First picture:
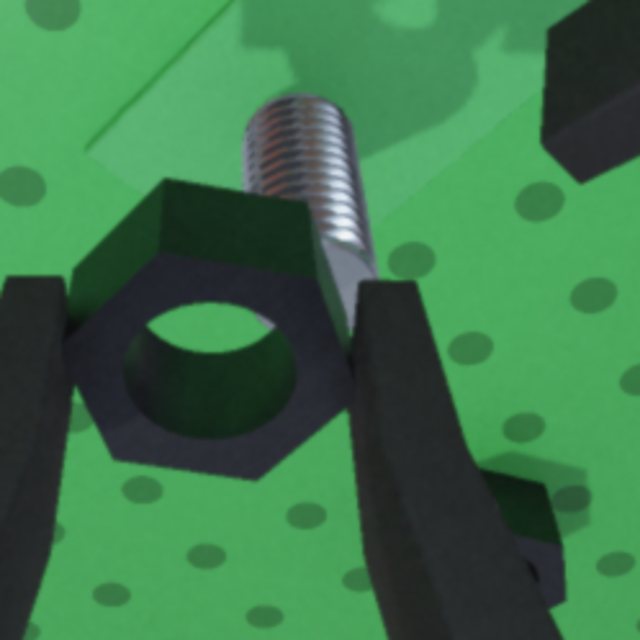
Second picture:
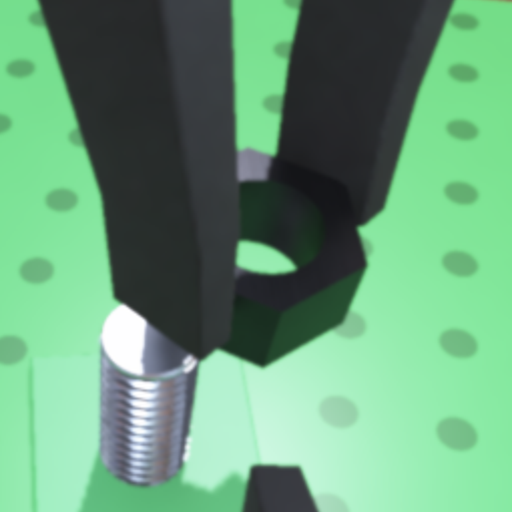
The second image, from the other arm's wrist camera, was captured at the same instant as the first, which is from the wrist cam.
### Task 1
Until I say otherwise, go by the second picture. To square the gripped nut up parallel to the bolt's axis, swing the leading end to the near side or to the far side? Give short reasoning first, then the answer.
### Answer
If it were straight, the gripped nut would be seen about 41° from end-on
It's seen about 39° from end-on
Its rear end leans 41 - 39 = 2° to the near side, so its leading end points to the far side
Final answer: Near side

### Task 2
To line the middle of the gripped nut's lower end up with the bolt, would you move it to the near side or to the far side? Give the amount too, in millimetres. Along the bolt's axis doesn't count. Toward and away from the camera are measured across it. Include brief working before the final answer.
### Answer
The second picture: leading end at (246,285), bolt at (151,335)
The first picture: leading end at (211,289), bolt at (313,294)
Let g be the gap along the axis, d the offset away from the second picture's camera, and s the offset to the right in the second picture
s ≈ 16.4 mm
In the second picture it looks 10.4 mm out along the axis: 0.61 g + 0.79 d - 0.05 s = 10.4
In the first picture it looks -13.3 mm across the axis (right is positive): -0.88 d - 0.48 s = -13.3
Solving: g = 10.4 mm, d = 6.2 mm
Final answer: 6.2 mm to the near side
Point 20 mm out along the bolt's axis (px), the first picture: (323,394)
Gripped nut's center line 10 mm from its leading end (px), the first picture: (211,337)
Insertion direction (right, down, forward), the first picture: [-0.01, -0.54, 0.84]
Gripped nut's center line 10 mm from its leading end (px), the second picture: (256,250)
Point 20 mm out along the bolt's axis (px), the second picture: (156,265)
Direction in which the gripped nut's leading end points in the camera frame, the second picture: [-0.02, 0.57, 0.82]
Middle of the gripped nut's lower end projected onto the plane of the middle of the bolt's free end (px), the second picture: (240,321)
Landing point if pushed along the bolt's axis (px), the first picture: (212,240)
